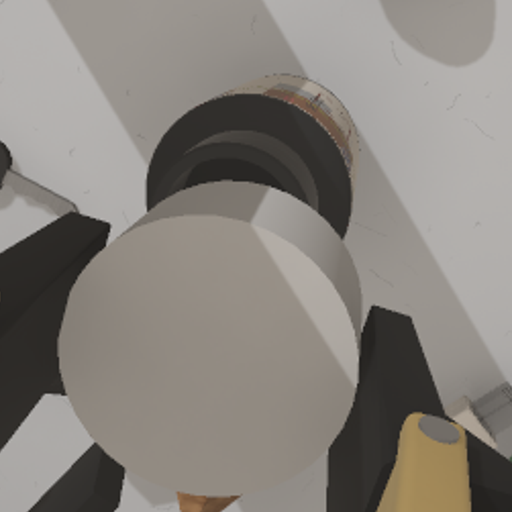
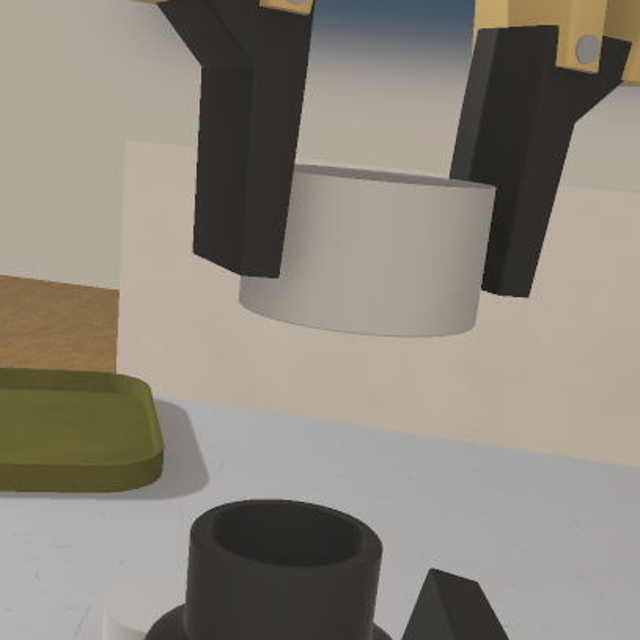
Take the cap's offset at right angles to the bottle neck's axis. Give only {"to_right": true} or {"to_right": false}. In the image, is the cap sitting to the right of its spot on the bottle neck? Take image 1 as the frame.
{"to_right": true}

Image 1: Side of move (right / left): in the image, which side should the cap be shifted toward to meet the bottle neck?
Left

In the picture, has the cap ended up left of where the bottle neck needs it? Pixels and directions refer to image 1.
No

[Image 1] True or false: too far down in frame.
True

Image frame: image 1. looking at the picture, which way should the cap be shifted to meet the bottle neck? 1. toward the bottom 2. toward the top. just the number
2

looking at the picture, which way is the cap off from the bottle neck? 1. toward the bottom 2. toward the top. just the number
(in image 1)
1
